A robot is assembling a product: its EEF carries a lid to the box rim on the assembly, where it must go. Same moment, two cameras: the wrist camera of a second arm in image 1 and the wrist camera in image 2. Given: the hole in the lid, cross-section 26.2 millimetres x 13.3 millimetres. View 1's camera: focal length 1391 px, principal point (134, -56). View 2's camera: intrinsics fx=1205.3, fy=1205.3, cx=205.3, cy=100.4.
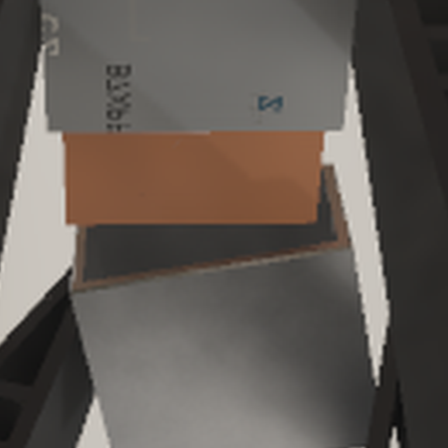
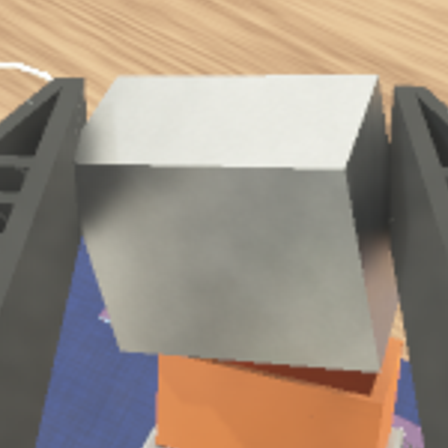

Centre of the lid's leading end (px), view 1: (206, 224)
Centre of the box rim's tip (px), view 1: (188, 181)
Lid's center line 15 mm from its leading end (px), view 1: (230, 337)
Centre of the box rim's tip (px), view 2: (282, 345)
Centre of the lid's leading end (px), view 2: (265, 311)
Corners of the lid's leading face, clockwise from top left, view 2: (168, 258), (407, 270), (380, 374), (120, 353)
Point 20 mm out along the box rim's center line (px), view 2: (296, 188)
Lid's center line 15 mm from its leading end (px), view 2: (240, 203)
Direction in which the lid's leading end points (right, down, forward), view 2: [0.20, 0.83, 0.51]
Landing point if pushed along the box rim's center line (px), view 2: (262, 347)
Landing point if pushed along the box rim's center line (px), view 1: (208, 190)
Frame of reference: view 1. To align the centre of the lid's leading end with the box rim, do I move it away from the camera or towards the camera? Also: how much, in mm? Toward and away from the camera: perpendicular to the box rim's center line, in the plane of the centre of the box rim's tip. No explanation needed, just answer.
1.2 mm away
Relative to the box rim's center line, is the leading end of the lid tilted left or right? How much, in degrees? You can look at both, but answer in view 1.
12 degrees left
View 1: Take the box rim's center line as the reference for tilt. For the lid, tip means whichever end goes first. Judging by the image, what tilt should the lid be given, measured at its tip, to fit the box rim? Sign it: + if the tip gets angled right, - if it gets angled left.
12°
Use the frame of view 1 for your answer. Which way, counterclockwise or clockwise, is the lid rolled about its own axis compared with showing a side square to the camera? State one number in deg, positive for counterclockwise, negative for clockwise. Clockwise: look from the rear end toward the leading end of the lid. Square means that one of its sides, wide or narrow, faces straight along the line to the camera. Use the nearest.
+4
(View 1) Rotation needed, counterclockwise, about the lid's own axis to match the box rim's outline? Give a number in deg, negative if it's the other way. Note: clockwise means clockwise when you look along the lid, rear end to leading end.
0
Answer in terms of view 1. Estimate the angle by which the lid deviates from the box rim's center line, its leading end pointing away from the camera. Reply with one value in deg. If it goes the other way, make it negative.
+10
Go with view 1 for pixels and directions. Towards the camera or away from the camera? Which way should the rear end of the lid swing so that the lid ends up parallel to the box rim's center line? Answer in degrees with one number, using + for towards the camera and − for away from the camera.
-10
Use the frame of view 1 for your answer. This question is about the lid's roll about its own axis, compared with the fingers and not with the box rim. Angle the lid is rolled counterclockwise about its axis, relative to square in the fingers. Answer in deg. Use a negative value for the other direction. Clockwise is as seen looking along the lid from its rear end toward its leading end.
-16
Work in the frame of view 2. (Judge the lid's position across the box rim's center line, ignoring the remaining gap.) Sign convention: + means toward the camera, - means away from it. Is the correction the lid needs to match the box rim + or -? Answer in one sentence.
The correction is -.
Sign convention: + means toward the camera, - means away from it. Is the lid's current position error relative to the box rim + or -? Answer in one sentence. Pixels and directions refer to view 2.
The error is +.
